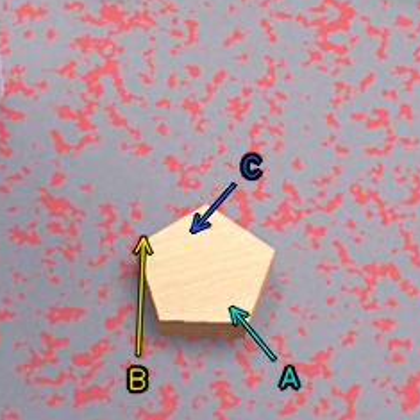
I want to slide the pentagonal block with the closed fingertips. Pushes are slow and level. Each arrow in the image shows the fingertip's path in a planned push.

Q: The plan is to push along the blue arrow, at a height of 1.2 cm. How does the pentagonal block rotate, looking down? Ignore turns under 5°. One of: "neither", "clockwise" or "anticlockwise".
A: anticlockwise
